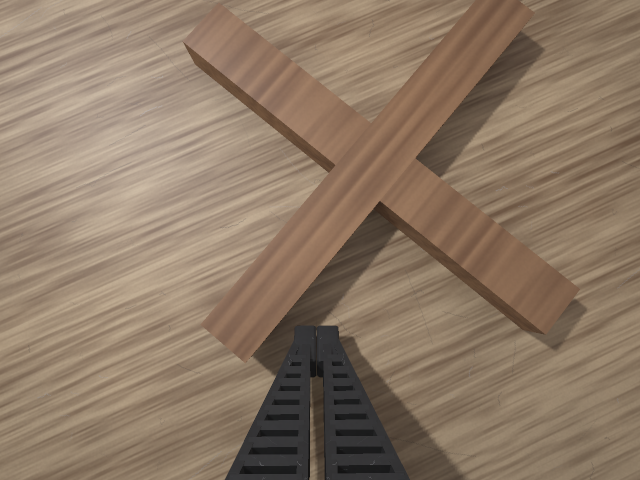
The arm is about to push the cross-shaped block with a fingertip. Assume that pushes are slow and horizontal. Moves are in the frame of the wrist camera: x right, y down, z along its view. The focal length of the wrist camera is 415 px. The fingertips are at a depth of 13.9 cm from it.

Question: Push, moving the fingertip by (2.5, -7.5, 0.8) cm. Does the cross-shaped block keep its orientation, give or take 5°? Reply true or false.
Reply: true

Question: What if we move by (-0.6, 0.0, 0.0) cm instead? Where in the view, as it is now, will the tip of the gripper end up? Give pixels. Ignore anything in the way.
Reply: (298, 333)

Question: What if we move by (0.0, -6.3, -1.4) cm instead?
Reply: (316, 136)

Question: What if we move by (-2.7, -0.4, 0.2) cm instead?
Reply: (238, 321)
